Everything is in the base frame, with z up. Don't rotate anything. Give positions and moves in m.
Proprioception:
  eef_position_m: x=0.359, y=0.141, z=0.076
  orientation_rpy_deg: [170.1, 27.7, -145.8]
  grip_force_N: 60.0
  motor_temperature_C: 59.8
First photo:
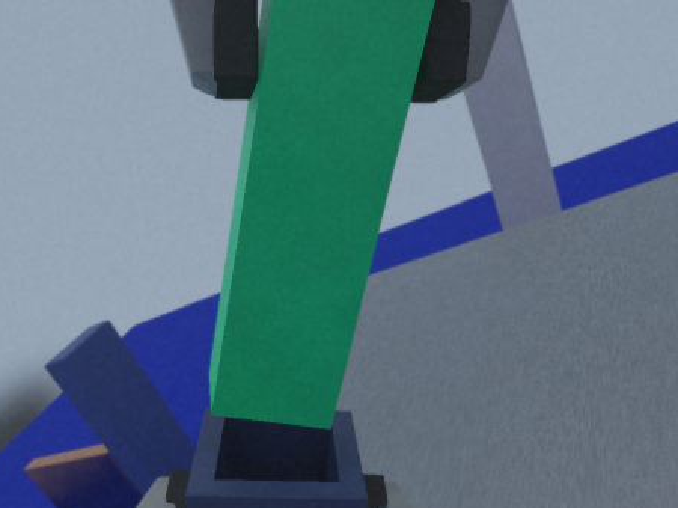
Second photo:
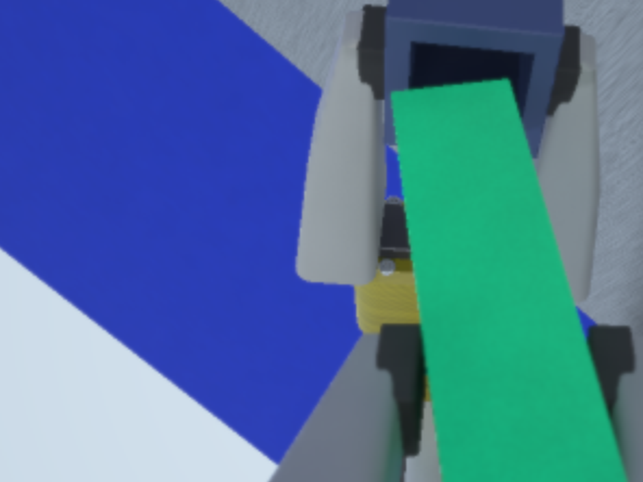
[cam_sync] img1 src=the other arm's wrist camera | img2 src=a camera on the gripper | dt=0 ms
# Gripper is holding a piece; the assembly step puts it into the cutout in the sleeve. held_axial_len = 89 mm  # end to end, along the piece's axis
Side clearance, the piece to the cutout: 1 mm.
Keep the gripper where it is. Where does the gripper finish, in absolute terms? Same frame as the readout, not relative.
x=0.359, y=0.141, z=0.076
